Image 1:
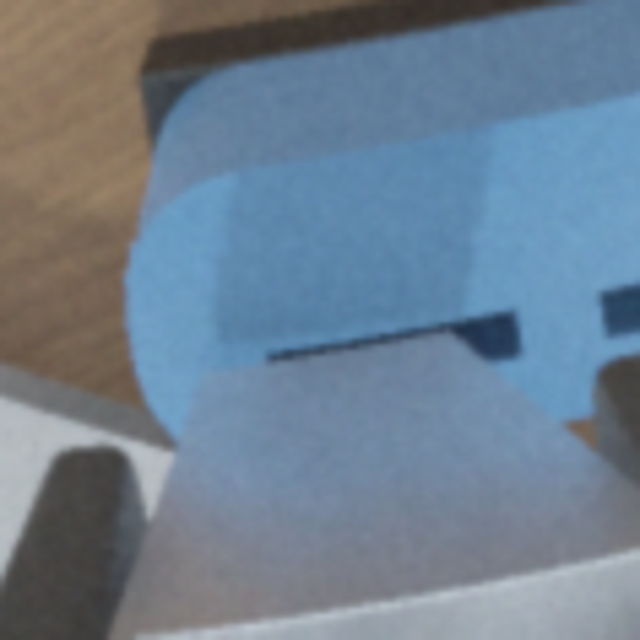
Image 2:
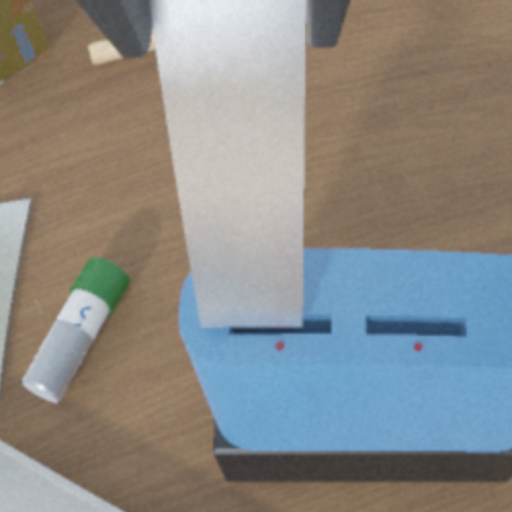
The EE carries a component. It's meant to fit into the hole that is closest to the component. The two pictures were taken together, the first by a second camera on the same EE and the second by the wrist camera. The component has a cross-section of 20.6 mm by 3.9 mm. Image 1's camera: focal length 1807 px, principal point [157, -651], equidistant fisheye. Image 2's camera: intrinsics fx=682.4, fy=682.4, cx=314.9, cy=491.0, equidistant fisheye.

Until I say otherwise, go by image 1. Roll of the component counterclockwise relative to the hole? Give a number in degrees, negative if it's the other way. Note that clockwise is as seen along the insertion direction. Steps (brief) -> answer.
Across its tip, its midline runs from [205, 394] to [452, 353]
Matched to the hole, that would run from [205, 394] to [452, 353]
So it's rolled about 0°
So: 0
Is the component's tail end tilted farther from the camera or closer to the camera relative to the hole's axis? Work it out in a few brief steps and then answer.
Tip at [329, 375]
50 mm back along its center line: [358, 468]
If it were straight, that would be at [368, 636]
The difference has a component of 158.9 px closer to the camera
At about 14.89 px/mm, that's 158.9 / 14.89 = 10.7 mm
Its tail end leans asin(10.7 / 50) = 12° that way, so its tip points farther from the camera
So: Closer
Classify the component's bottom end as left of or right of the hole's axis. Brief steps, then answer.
Tip at [329, 375], hole at [395, 357]
Gap along the axis ≈ 2.0 mm
Pushed straight in, it lands at [328, 368]
Its miss has a component of 68.2 px left
Scale that way ≈ 12.01 px/mm
Offset = 68.2 / 12.01 = 5.7 mm
So: Left
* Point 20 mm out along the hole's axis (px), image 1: [417, 436]
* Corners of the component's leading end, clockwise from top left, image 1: [202, 372], [448, 331], [456, 375], [209, 416]
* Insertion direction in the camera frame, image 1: [0.05, 0.24, 0.97]
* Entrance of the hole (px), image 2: [280, 324]
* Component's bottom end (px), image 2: [252, 320]
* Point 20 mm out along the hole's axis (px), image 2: [275, 273]
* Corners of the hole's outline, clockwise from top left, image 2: [229, 315], [331, 314], [331, 334], [228, 335]
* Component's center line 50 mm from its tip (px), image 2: [235, 111]
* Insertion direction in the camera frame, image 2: [0.00, 0.24, 0.97]
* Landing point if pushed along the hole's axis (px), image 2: [252, 324]
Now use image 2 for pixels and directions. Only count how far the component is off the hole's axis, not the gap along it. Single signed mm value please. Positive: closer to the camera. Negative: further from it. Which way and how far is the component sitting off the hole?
-0.9
